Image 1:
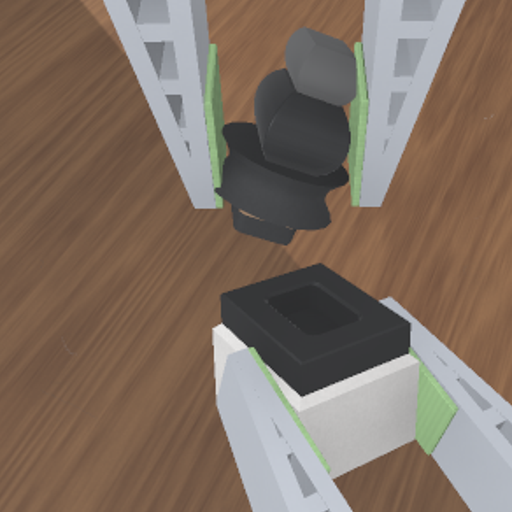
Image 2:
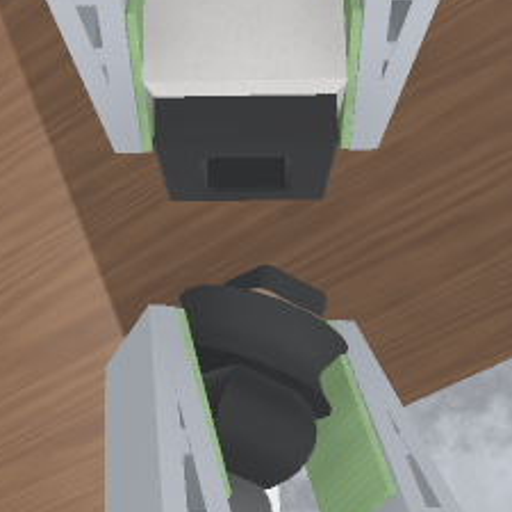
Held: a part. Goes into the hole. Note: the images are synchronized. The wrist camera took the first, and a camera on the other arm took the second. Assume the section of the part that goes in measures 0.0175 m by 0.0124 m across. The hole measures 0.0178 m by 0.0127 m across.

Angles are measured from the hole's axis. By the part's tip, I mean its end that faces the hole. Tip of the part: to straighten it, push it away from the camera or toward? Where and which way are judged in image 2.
Toward
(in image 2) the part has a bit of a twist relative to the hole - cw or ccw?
cw
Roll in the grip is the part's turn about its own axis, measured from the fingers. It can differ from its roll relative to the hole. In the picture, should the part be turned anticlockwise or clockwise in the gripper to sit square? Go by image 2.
clockwise
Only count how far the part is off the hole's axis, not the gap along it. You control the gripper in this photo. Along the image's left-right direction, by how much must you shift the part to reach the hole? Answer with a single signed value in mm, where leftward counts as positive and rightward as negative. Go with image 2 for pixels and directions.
+3.9 mm
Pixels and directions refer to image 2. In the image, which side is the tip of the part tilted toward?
Right
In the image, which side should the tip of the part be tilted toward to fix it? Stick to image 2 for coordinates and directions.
Left
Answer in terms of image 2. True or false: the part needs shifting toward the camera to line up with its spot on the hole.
True
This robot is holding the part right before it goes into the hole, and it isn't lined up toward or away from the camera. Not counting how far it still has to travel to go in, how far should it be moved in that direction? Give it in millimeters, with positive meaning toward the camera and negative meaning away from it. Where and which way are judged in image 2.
+13.9 mm
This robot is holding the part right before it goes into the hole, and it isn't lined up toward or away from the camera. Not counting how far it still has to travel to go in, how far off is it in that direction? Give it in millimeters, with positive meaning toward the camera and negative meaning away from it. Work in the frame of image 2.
-13.9 mm
